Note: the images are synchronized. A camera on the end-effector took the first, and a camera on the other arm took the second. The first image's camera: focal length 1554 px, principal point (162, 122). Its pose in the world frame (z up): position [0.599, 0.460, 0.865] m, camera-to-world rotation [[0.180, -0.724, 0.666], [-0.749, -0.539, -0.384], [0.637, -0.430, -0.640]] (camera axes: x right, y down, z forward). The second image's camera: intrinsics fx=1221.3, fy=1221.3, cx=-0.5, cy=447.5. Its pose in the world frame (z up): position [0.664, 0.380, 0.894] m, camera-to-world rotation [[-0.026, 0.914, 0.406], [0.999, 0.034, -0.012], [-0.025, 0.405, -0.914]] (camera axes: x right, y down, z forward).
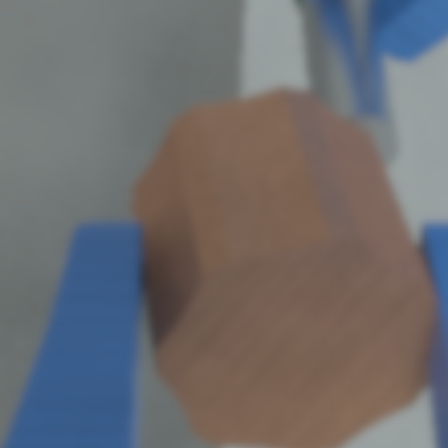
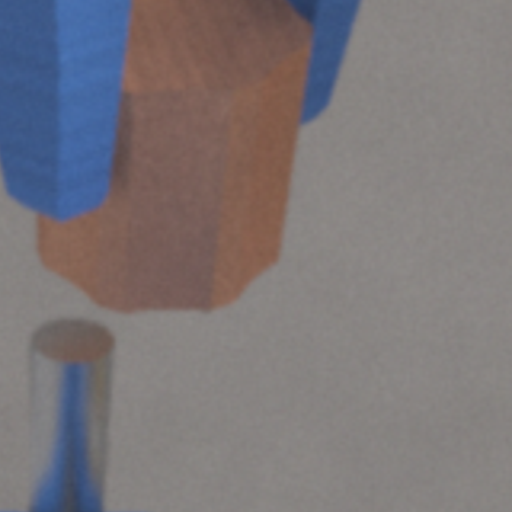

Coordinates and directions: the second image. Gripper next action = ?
Swing the held part's back end 8 degrees farther from the camera, pivoting on its leading end. Shift the held part 7.7 mm left and 6.6 mm closer to the camera. Then slide it straight on.
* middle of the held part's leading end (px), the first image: (257, 192)
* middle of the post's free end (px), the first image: (356, 148)
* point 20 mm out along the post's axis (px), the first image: (376, 290)
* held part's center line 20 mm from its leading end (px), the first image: (295, 331)
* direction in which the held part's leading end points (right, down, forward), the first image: [-0.11, -0.55, 0.83]
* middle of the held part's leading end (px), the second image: (157, 242)
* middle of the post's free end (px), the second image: (72, 340)
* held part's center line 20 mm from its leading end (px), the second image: (169, 54)
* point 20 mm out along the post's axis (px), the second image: (80, 150)
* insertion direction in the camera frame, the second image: [0.00, 0.80, 0.61]
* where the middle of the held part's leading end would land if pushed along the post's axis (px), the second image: (151, 310)
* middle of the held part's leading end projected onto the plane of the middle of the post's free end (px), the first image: (254, 140)

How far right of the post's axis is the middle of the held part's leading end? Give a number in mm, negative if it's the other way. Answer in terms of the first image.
-9.9

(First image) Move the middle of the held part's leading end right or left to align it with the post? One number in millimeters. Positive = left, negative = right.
-9.9
